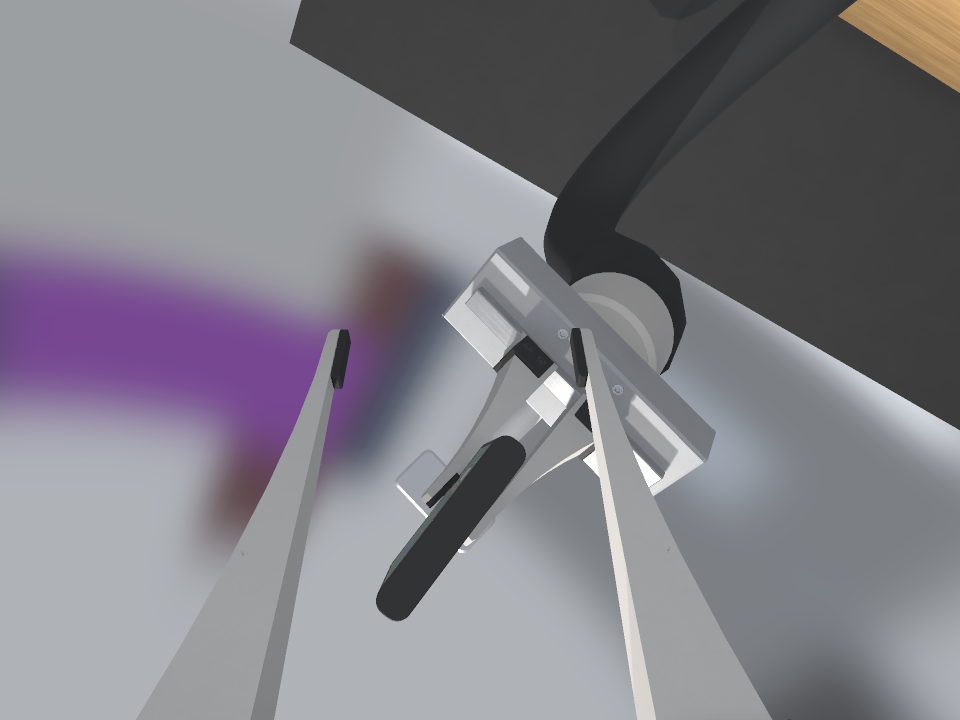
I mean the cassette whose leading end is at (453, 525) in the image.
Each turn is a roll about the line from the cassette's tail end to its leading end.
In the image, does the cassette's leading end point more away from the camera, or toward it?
toward
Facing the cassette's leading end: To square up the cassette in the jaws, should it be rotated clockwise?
yes
